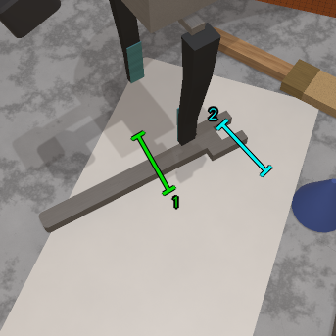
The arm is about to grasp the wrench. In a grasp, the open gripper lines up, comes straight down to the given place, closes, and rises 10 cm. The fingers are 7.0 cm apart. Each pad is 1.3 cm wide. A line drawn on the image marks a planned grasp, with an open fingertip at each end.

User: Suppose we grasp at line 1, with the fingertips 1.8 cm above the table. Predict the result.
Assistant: The fingers miss it, and close on air.
